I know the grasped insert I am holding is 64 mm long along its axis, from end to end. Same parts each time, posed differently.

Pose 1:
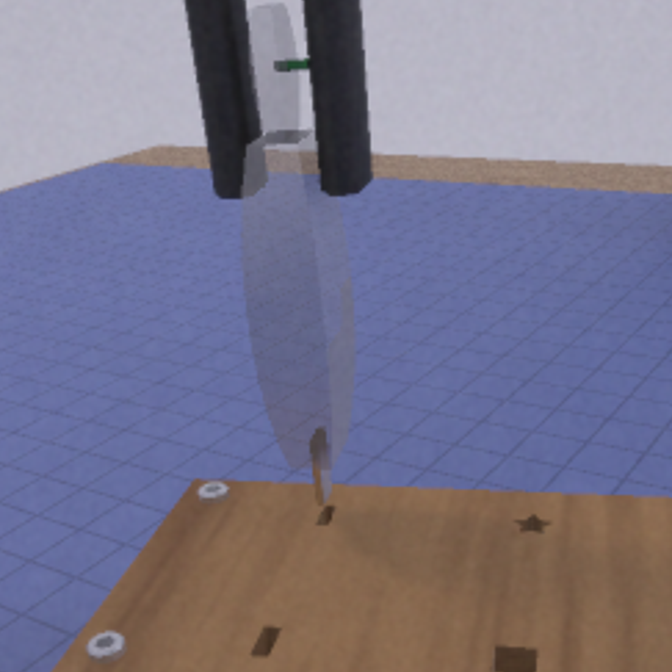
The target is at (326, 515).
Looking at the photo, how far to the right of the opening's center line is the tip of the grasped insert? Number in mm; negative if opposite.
0
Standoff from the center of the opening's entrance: 3 mm

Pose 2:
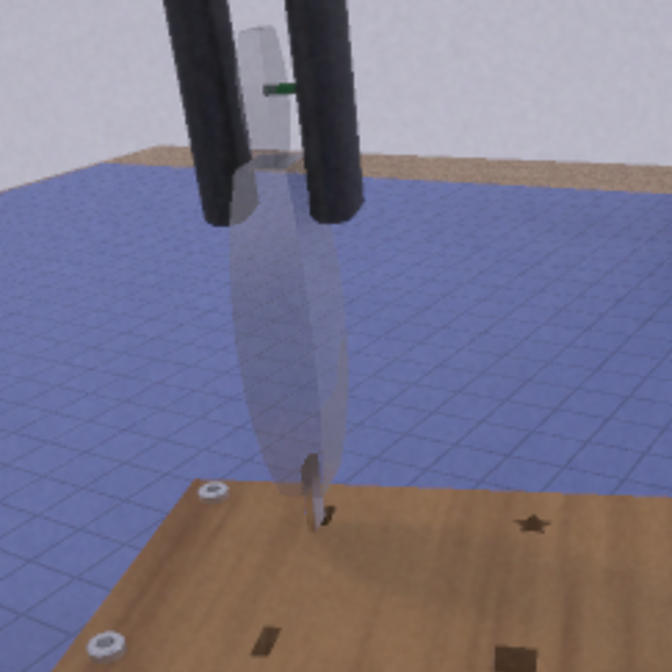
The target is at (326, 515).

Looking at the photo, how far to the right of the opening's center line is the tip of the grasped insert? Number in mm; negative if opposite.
-2
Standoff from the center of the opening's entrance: 1 mm

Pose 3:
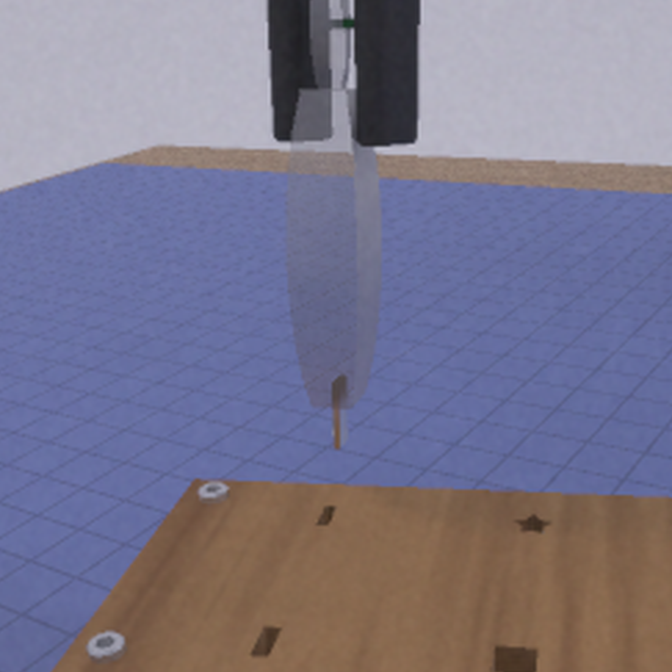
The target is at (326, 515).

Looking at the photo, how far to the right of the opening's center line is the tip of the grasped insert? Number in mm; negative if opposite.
+3
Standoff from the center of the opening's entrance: 6 mm

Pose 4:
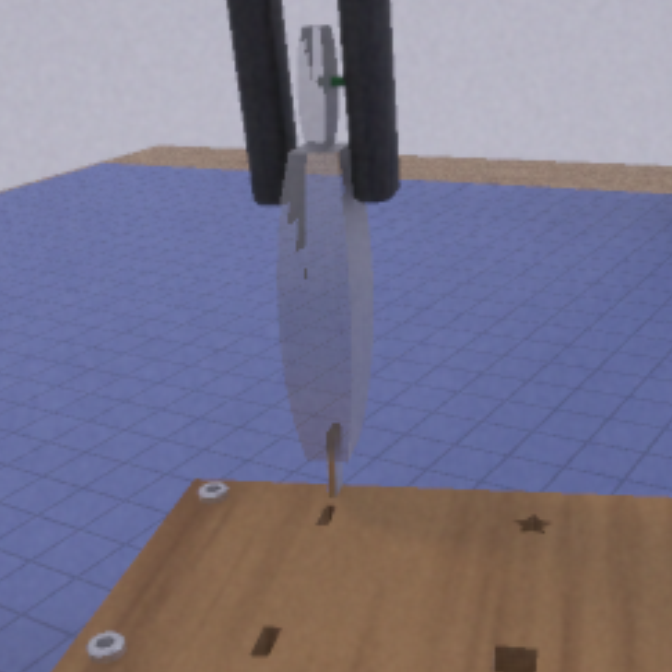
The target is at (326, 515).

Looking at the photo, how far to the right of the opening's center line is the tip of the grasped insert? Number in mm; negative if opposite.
+2
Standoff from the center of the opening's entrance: 0 mm

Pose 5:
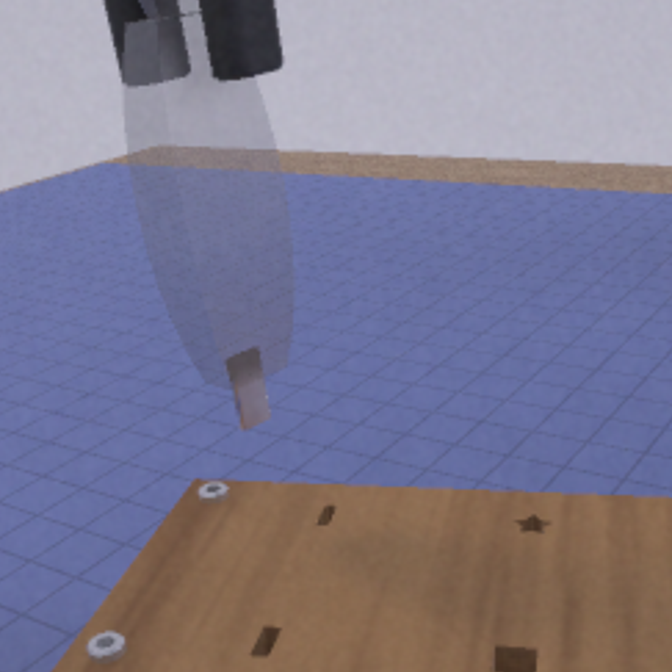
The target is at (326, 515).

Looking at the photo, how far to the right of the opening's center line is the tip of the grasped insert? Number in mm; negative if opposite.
-8
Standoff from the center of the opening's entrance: 17 mm

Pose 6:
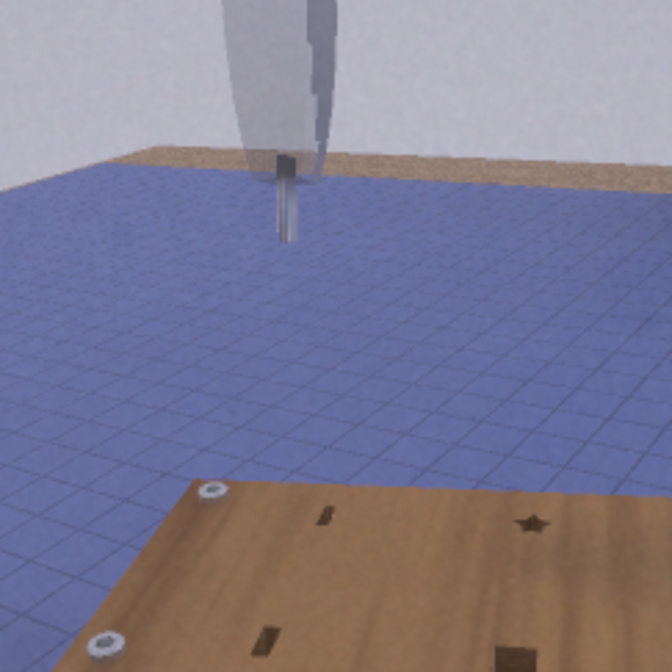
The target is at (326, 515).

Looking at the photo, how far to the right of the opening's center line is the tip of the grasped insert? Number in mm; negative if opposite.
-1
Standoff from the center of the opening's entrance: 41 mm

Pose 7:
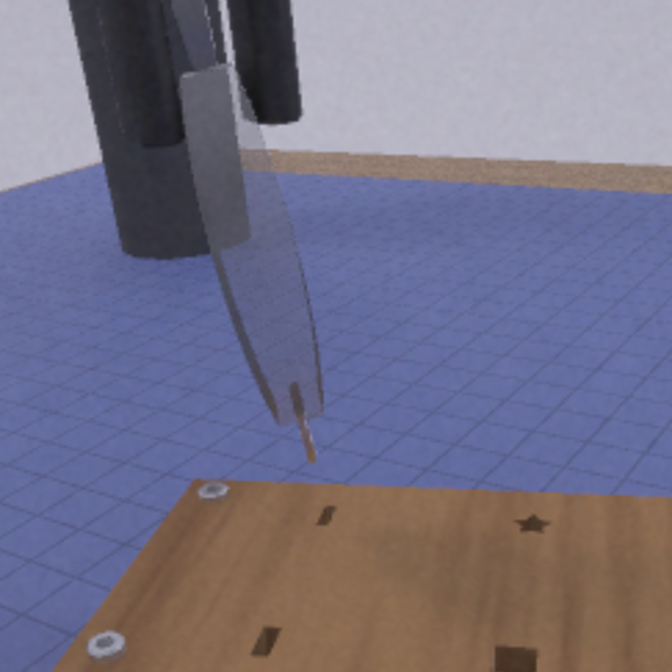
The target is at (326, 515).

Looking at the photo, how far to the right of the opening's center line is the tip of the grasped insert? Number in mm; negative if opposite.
-1
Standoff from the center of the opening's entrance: 12 mm

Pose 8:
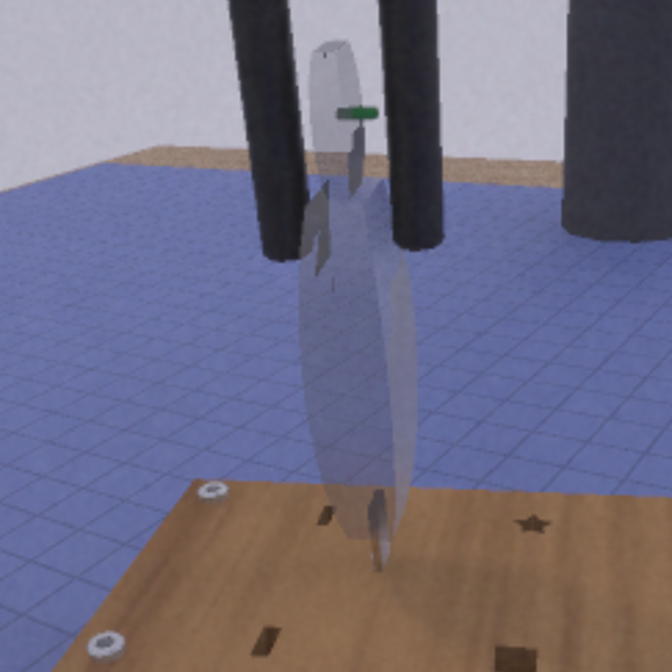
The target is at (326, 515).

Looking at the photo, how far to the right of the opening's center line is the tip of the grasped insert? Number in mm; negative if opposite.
+7
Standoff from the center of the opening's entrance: 0 mm
